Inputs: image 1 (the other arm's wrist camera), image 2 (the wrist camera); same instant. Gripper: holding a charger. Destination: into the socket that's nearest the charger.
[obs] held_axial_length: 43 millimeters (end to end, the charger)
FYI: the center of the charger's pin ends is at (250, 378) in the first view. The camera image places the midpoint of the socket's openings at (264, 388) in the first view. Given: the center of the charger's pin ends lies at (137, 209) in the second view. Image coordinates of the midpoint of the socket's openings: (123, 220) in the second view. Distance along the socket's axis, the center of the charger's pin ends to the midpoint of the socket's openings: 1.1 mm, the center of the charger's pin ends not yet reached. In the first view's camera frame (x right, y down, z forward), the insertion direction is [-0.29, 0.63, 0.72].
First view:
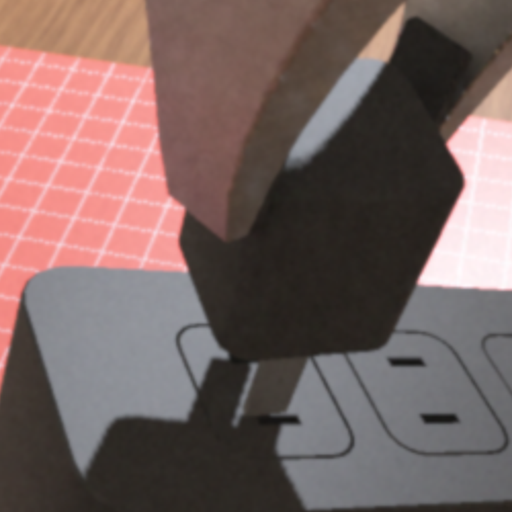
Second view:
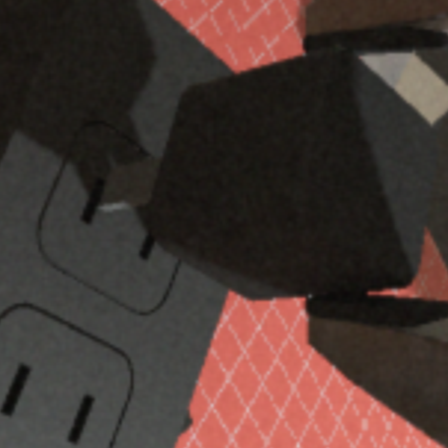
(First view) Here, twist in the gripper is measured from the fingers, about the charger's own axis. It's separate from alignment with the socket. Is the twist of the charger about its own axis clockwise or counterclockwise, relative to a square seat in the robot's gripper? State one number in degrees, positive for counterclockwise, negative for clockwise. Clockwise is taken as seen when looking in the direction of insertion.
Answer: -29
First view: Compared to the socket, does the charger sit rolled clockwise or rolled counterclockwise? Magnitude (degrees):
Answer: 0°
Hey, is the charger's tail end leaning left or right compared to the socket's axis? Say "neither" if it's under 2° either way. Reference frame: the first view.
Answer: Left
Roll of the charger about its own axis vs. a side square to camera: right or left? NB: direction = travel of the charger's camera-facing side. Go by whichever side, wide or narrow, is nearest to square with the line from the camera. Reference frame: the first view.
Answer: Right
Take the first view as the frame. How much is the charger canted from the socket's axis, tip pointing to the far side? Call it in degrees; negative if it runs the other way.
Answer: 8
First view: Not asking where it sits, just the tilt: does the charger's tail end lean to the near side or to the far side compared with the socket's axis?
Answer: Near side
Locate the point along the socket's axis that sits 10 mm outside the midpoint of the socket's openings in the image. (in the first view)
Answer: (288, 336)
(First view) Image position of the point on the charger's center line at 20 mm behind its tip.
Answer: (287, 275)
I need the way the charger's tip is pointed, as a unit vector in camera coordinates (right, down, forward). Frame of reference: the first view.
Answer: [-0.19, 0.55, 0.81]
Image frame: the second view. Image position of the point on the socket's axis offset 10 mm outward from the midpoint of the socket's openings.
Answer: (170, 223)
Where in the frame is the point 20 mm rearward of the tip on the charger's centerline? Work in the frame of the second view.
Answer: (236, 191)
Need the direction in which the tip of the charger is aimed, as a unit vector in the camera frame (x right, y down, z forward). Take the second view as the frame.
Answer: [-0.74, 0.16, 0.65]
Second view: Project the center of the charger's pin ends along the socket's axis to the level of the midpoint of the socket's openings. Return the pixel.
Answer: (132, 208)
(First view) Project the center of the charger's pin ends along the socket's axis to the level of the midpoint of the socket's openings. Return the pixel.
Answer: (247, 383)
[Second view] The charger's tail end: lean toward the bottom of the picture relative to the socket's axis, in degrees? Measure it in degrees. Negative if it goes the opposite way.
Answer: -9
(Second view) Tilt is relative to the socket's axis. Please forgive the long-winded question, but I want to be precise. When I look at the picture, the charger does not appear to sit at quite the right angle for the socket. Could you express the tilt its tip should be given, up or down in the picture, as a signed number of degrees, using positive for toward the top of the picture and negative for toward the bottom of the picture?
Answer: +9°
